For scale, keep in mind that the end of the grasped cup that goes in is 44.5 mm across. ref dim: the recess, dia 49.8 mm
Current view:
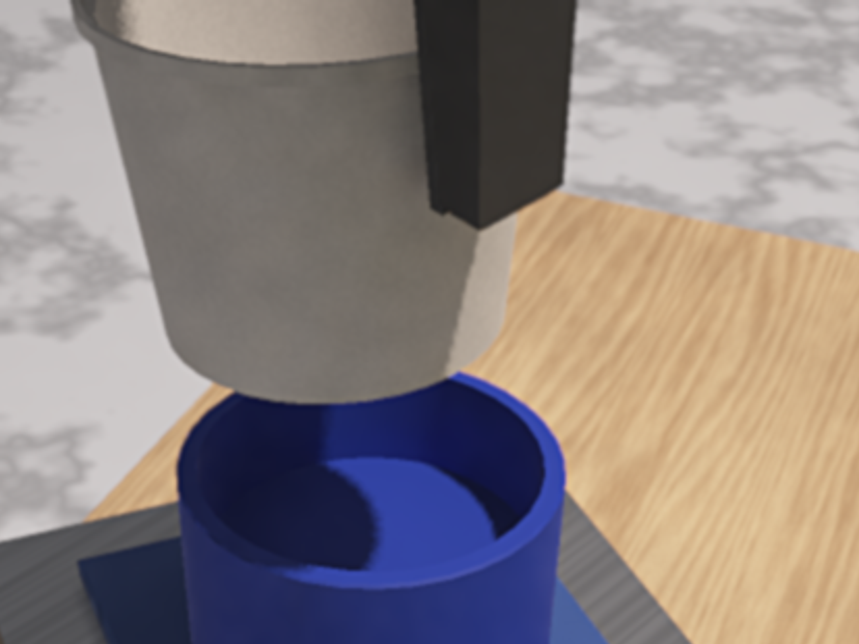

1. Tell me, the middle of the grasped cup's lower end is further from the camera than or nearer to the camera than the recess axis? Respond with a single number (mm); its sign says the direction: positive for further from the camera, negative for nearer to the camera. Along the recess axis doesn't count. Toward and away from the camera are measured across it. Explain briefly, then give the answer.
Bottom at (334, 311), recess at (371, 460)
Gap along the axis ≈ 25.5 mm
Pushed straight in, it lands at (337, 470)
Its miss has a component of 9.1 px nearer to the camera
Scale that way ≈ 4.13 px/mm
Offset = 9.1 / 4.13 = 2.2 mm
So: -2.2
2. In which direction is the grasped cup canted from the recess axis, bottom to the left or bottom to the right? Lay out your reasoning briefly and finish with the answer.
Bottom at (334, 311)
30 mm back along its center line: (321, 87)
If it were straight, that would be at (331, 89)
The difference has a component of 10.5 px to the left
At about 8.42 px/mm, that's 10.5 / 8.42 = 1.2 mm
Its top leans asin(1.2 / 30) = 2° that way, so its bottom points to the right
So: right
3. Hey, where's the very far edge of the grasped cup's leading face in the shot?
(335, 234)
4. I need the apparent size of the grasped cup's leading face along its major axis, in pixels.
338 px
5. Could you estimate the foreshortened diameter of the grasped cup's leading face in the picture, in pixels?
168 px
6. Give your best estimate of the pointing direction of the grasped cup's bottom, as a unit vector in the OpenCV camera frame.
[0.03, 0.76, 0.65]
